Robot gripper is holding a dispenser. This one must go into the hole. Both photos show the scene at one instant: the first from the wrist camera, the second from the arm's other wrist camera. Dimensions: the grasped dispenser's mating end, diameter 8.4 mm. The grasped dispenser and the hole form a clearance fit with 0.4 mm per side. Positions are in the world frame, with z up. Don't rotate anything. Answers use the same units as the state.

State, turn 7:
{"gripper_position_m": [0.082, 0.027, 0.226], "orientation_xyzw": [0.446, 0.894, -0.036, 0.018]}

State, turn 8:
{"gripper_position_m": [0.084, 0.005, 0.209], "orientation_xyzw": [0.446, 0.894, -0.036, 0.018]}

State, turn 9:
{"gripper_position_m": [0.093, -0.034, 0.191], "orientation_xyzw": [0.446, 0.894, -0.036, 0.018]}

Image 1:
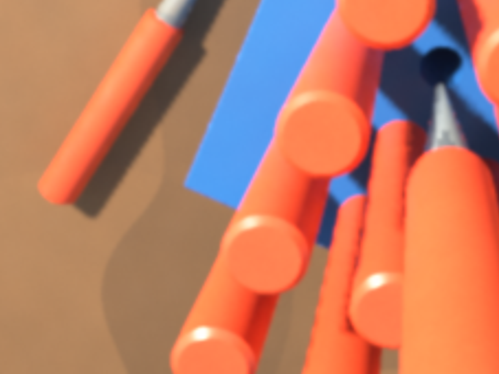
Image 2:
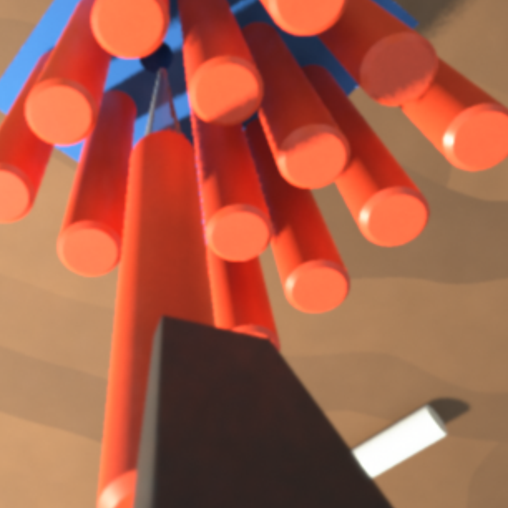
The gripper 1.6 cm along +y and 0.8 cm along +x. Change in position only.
[0.008, 0.016, 0.000]
